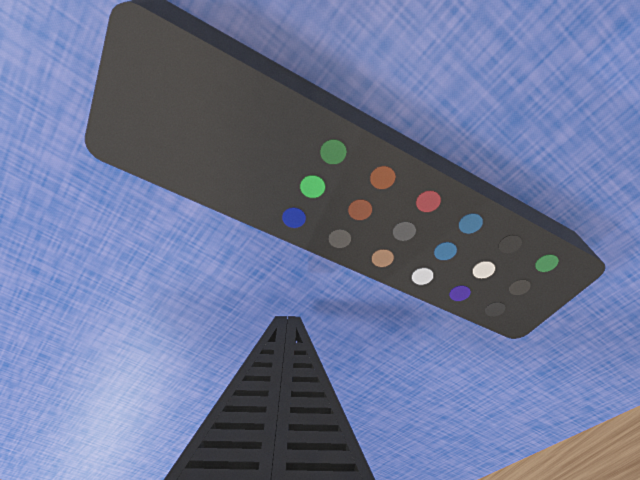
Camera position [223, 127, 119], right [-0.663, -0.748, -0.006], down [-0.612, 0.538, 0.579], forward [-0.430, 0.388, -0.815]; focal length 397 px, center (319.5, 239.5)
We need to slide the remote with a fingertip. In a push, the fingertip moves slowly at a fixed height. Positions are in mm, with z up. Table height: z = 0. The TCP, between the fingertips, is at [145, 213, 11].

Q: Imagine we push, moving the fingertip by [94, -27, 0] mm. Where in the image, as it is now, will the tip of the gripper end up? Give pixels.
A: [113, 88]

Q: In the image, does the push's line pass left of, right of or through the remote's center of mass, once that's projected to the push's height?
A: Left of it

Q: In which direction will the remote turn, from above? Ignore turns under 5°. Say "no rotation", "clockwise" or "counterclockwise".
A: clockwise
